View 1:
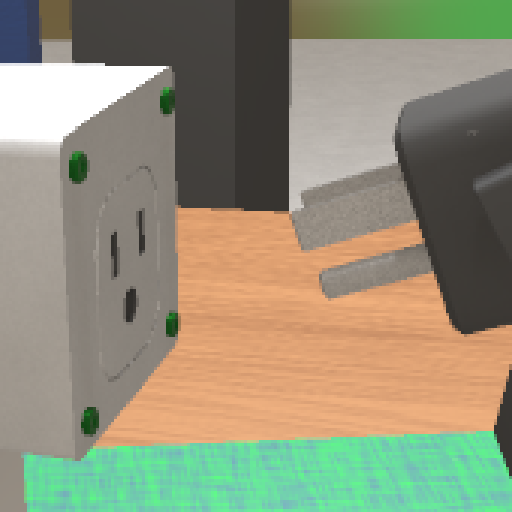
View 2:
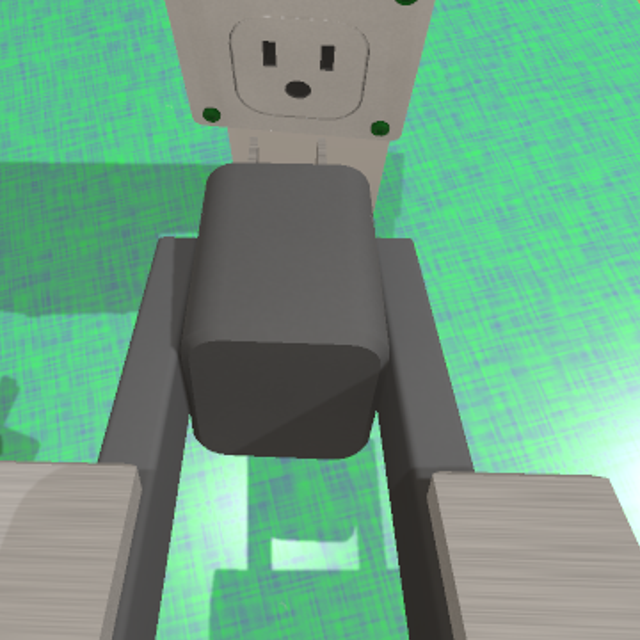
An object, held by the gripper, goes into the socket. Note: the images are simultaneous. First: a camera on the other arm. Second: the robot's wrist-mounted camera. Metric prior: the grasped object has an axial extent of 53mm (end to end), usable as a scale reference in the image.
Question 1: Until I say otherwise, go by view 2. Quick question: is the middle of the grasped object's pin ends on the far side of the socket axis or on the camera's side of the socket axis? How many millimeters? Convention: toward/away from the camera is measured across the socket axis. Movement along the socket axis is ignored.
5.5 mm to the camera's side
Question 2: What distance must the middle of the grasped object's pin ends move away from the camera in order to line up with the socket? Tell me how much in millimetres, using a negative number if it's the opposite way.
5.5
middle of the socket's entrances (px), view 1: (129, 272)
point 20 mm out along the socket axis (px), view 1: (248, 281)
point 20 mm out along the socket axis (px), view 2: (286, 146)
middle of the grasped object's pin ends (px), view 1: (311, 251)
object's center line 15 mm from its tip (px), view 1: (408, 224)
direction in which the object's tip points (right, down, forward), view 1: [-0.87, 0.25, 0.43]
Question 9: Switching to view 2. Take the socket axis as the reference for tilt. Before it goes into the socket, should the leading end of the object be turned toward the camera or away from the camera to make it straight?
toward
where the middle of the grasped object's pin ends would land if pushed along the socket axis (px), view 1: (130, 238)
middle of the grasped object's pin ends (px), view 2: (286, 170)
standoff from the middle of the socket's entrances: 29.7 mm
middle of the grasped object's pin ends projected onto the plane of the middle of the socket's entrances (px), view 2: (303, 55)
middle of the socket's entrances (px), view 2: (298, 72)
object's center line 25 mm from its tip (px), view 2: (284, 261)
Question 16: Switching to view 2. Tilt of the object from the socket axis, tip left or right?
left
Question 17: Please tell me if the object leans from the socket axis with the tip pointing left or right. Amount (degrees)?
5° left
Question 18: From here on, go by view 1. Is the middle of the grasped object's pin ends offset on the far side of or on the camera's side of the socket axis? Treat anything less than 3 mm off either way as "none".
none
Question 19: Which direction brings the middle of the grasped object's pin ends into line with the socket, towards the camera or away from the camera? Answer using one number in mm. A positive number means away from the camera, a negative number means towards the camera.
0.7
